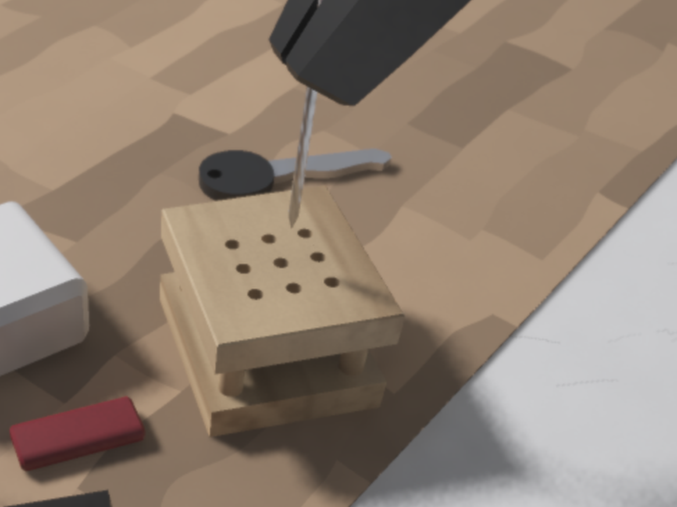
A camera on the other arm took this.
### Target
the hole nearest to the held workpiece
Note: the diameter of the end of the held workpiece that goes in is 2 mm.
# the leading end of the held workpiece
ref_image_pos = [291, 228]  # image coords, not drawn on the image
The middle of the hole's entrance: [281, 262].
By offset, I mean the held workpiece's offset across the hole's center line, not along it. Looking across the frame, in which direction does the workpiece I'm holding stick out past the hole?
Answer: To the right.
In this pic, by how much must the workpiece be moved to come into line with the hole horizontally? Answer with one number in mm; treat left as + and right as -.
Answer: +1.0 mm
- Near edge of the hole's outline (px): [280, 267]
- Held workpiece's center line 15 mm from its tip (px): [301, 162]
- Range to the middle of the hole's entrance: 19.6 cm
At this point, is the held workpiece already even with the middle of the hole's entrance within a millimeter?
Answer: No
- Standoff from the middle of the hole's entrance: 8.0 mm
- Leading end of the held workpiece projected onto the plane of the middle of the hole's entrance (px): [286, 260]
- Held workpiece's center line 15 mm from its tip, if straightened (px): [301, 162]
